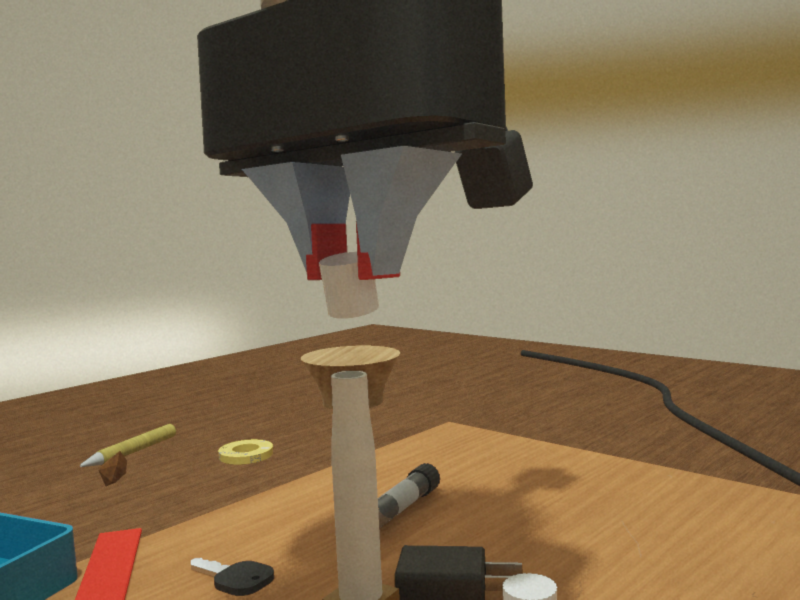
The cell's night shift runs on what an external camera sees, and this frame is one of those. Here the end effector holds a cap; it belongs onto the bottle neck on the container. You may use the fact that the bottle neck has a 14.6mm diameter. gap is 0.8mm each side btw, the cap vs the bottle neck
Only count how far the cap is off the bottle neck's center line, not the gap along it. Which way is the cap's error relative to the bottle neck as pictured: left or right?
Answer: Right
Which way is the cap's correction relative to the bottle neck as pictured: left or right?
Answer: Left
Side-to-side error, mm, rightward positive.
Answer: 3.2 mm
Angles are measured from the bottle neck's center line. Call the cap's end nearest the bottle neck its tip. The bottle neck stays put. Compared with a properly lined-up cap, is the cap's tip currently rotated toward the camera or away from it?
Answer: The tip is rotated 9° away from the camera.
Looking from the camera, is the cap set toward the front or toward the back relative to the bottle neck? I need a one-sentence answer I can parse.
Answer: It is set toward the back.
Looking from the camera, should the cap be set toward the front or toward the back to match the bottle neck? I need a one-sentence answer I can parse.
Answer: It should be set toward the front.
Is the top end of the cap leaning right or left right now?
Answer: Left
